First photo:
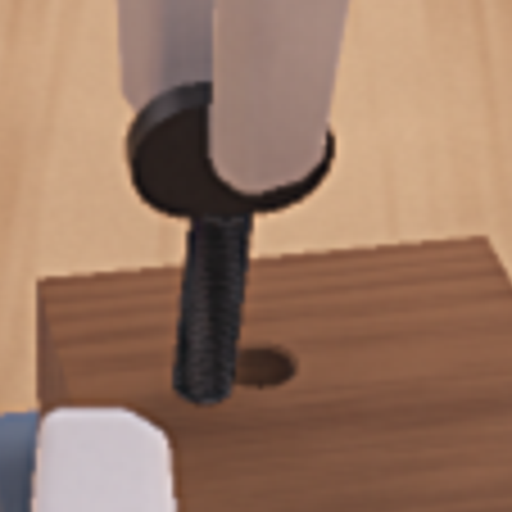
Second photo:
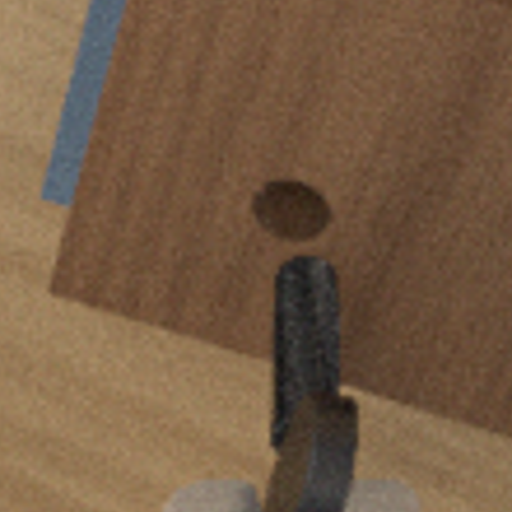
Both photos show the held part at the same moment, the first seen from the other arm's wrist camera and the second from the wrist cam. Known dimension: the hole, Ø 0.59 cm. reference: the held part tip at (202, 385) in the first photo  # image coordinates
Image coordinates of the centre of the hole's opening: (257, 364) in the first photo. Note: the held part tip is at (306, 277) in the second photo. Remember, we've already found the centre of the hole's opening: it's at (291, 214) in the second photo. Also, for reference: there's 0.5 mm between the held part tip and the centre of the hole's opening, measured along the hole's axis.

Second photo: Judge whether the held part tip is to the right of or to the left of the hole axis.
Right

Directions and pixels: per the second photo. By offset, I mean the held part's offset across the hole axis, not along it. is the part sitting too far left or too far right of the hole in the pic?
too far right

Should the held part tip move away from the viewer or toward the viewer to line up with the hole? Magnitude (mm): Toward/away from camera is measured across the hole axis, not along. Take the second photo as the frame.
Toward, 5 mm

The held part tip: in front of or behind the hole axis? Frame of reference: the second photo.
Behind
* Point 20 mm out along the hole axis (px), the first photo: (265, 146)
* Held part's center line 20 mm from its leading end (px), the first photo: (225, 186)
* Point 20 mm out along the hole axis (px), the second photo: (240, 385)
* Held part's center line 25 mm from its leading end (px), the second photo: (305, 507)
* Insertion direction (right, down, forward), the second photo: [0.00, -0.62, 0.78]
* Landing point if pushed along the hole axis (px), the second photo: (307, 273)
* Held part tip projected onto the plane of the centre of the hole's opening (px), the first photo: (202, 390)

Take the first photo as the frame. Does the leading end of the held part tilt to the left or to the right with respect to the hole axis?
Left
